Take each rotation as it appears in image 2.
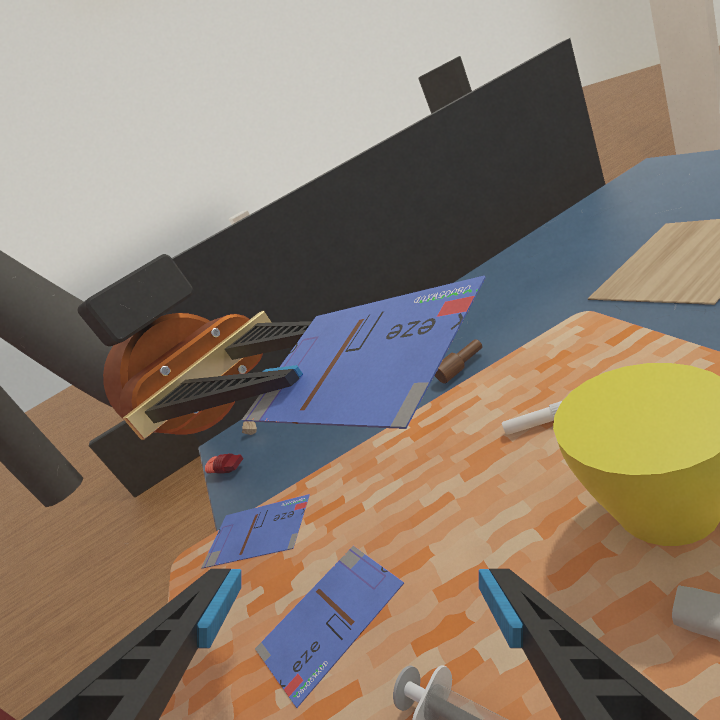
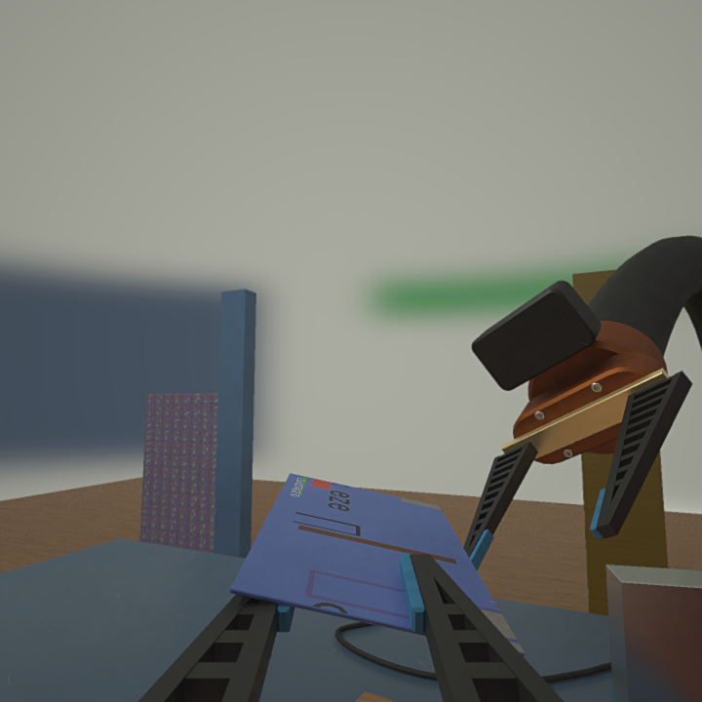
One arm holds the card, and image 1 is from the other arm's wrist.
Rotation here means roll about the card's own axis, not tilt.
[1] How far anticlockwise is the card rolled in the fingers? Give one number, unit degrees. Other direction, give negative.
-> -12
